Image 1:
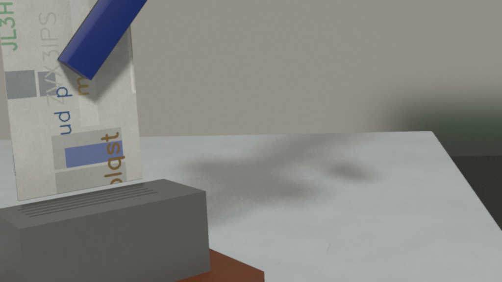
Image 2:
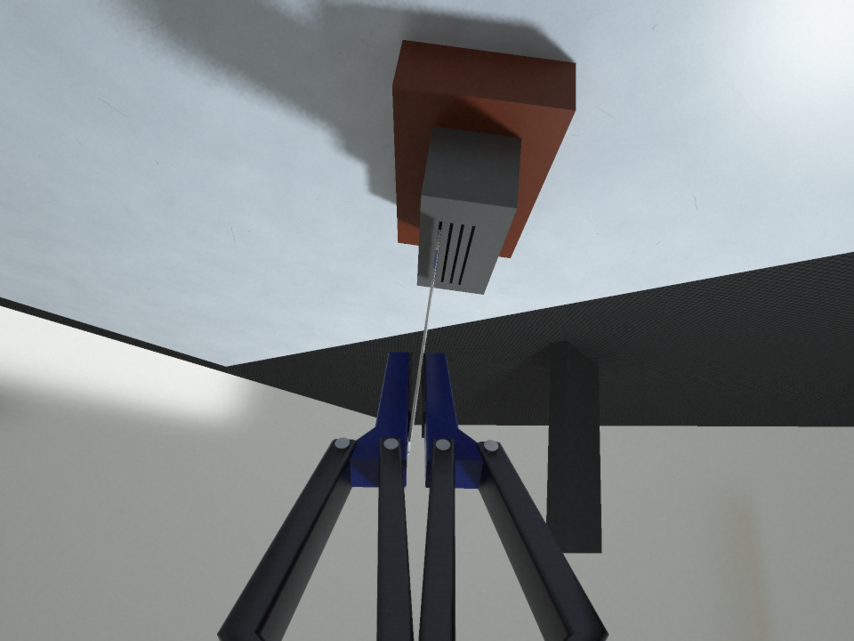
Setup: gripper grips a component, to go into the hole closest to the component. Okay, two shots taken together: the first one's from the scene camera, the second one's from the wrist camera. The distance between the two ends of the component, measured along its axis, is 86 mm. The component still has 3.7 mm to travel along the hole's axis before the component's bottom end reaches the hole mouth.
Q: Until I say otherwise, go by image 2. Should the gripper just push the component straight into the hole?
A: Yes. It's lined up and straight, so slide it straight in.

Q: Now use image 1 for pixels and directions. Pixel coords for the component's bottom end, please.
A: (83, 189)

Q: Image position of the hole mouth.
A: (84, 197)

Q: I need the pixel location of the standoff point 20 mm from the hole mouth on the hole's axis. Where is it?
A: (80, 151)

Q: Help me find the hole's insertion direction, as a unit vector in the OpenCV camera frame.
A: [0.05, 0.99, 0.15]

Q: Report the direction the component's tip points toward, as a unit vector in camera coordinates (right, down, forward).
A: [0.05, 0.99, 0.15]

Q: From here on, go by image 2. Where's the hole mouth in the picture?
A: (436, 254)

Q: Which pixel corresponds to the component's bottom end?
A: (435, 261)

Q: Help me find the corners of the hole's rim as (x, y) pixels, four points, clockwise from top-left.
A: (439, 222), (442, 223), (434, 280), (432, 280)

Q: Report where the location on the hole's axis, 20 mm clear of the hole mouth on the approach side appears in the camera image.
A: (431, 292)

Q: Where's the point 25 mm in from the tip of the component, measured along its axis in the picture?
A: (428, 309)

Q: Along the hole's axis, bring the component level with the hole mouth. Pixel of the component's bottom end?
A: (436, 254)

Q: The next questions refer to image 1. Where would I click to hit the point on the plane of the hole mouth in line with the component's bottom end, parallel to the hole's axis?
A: (84, 197)
